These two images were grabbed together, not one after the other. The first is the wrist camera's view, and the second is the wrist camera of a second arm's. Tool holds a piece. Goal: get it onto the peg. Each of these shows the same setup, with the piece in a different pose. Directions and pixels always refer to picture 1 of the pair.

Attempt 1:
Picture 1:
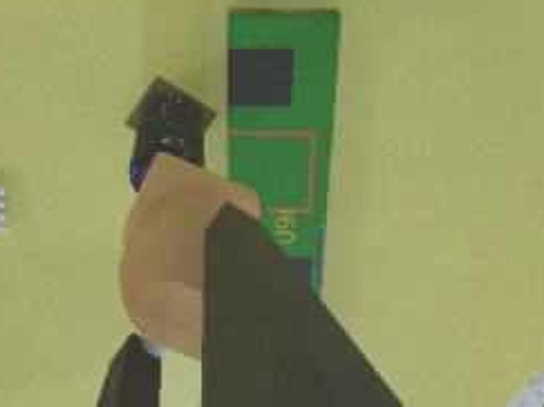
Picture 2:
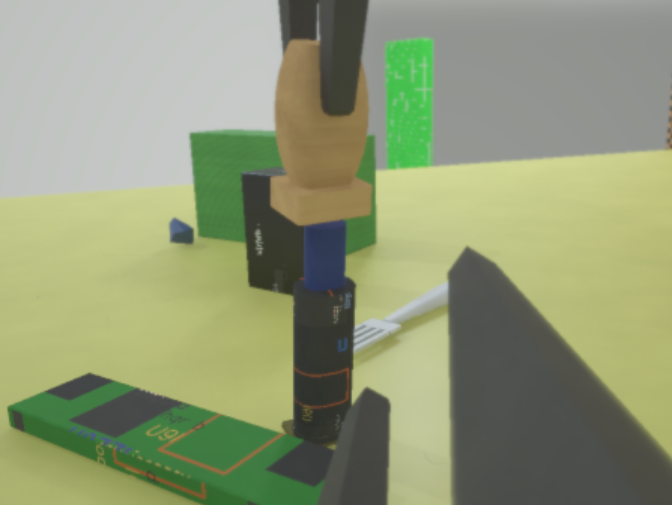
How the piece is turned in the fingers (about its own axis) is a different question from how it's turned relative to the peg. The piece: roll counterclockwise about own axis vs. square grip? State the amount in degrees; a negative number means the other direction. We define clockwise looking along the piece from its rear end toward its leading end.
8.7
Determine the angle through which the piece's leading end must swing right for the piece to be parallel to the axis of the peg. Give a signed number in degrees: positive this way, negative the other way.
0.0
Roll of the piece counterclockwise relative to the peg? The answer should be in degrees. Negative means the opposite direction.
8.7
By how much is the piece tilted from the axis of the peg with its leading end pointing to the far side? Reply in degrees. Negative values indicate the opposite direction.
0.0
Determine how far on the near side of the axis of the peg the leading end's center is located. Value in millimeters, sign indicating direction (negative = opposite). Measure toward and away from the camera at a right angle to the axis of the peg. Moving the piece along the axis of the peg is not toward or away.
2.7
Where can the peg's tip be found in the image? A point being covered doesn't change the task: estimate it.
(164, 209)
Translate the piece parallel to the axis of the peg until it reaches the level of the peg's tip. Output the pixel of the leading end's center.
(190, 199)

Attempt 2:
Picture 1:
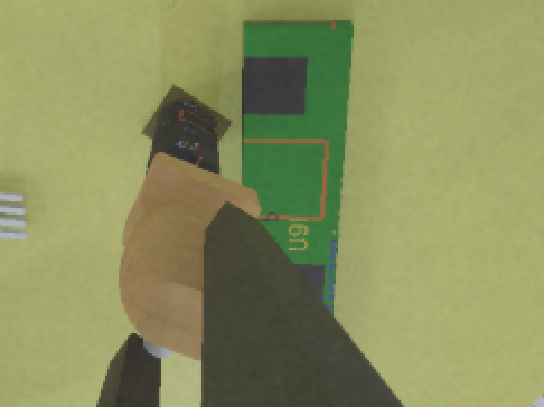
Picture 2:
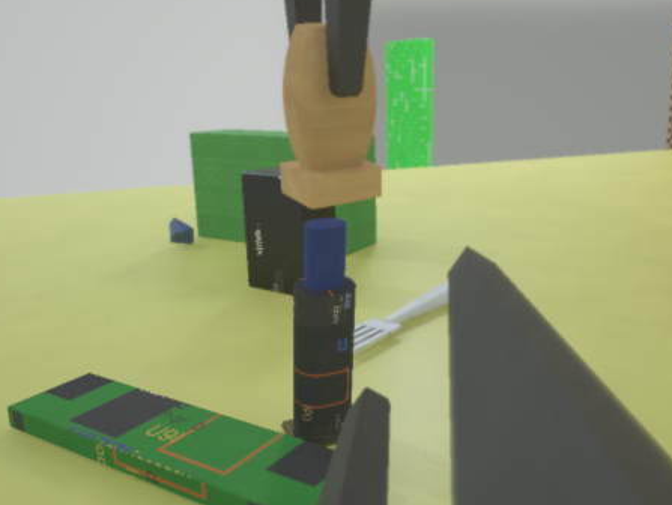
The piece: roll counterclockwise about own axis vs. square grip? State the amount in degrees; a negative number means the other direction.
9.7
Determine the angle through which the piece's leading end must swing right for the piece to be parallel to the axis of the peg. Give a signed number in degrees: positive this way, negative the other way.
1.2
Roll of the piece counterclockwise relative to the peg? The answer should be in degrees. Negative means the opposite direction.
9.7
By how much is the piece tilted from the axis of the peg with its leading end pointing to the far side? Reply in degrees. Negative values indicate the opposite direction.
-1.7
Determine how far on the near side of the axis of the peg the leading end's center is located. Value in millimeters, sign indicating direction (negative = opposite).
4.0
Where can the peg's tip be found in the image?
(181, 208)
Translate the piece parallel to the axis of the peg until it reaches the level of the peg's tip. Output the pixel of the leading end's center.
(191, 193)

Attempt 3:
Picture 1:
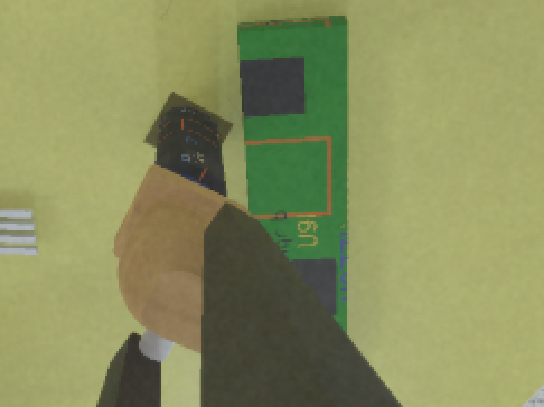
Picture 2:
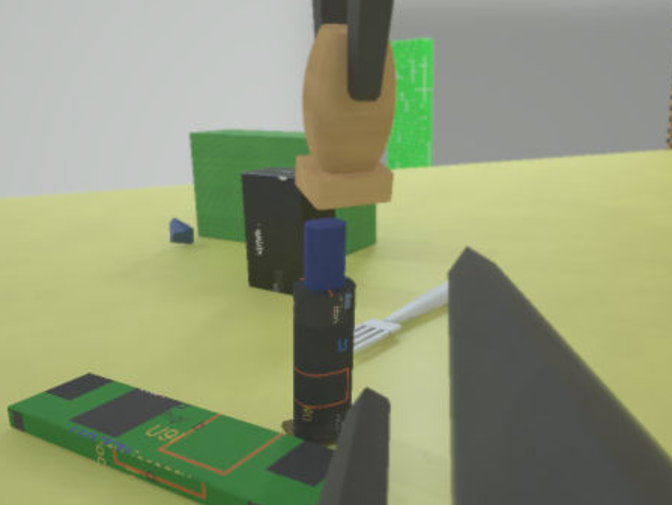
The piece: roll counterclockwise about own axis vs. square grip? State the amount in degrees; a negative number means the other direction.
6.6
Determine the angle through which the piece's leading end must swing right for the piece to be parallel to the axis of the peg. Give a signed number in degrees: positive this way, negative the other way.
3.5
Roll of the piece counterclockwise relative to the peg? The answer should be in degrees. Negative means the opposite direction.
2.3
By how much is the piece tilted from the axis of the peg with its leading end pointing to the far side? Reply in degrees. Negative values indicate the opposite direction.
6.0
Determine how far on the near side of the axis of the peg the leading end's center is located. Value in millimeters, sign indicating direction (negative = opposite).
5.1
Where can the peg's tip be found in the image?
(189, 225)
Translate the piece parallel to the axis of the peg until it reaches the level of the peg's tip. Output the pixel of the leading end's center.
(181, 206)
